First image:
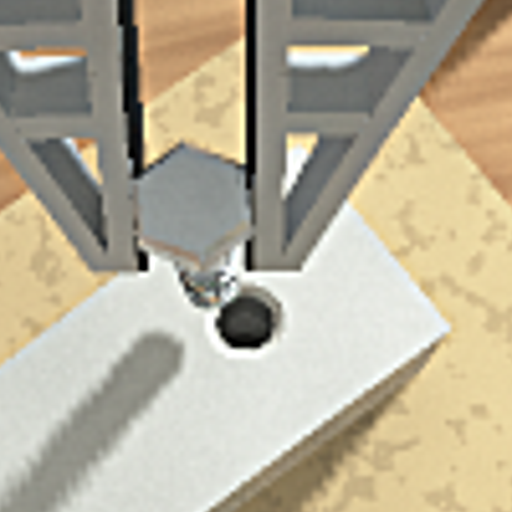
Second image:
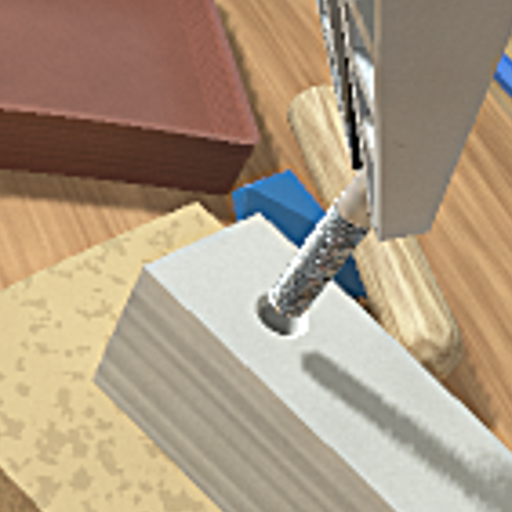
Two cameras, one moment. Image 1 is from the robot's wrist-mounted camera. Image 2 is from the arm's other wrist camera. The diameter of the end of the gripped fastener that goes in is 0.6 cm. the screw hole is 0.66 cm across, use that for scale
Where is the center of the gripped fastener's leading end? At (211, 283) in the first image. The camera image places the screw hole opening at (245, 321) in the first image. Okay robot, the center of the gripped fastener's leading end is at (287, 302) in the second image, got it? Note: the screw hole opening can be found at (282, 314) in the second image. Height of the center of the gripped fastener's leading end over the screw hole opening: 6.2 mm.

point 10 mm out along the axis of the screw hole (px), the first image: (245, 301)
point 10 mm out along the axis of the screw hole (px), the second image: (311, 269)
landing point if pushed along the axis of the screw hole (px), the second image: (269, 330)
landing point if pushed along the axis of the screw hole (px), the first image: (212, 296)
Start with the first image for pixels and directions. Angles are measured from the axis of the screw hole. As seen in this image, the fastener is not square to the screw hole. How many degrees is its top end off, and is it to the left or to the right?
2 degrees, to the left
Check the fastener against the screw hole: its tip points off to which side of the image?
Right
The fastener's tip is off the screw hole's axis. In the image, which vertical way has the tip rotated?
Up
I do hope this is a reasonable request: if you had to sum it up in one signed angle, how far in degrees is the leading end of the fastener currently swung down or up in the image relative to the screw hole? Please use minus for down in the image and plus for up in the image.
+3°
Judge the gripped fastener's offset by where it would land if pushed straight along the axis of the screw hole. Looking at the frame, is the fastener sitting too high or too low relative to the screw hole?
Too high
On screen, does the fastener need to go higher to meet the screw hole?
No
